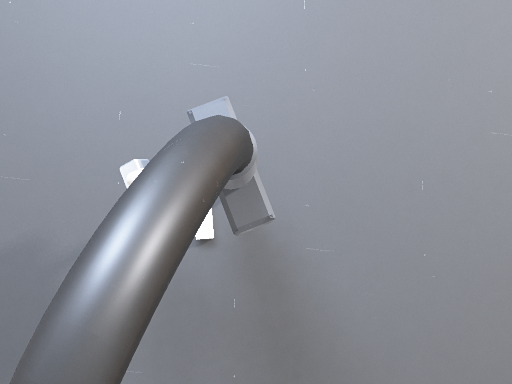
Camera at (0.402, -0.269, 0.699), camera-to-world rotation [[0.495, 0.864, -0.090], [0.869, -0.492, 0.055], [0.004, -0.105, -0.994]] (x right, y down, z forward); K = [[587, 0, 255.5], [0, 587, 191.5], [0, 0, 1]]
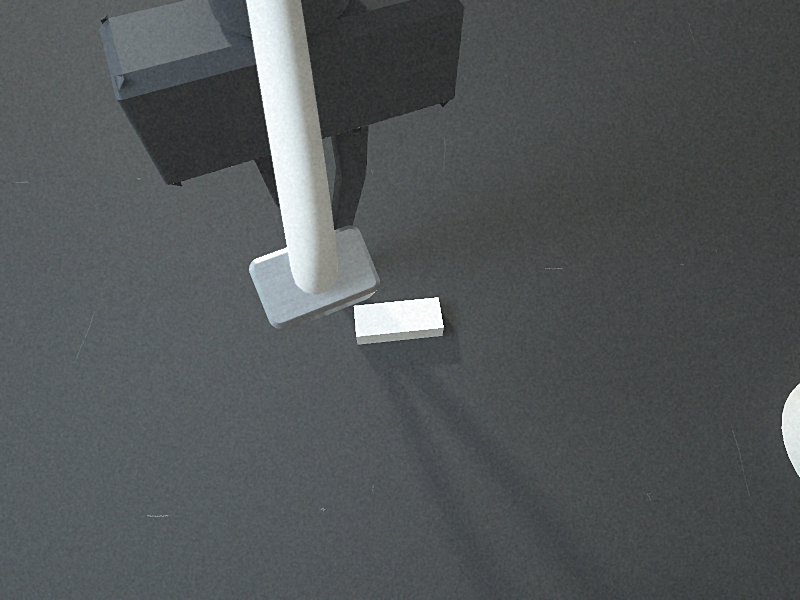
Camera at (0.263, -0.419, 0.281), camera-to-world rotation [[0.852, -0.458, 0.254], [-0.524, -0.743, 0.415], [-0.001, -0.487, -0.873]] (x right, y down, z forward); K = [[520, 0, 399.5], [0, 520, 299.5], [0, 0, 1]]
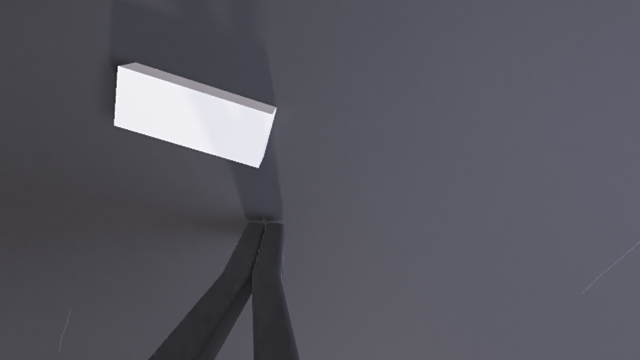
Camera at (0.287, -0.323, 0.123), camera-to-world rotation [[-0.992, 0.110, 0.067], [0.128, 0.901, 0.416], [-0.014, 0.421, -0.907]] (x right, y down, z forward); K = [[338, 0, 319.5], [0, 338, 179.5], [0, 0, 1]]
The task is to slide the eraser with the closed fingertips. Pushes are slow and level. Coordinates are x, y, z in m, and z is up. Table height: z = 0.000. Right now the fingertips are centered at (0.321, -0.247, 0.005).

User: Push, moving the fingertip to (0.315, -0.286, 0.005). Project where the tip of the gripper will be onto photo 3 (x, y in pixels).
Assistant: (261, 144)

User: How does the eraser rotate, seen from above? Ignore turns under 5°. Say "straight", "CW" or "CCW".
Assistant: CCW
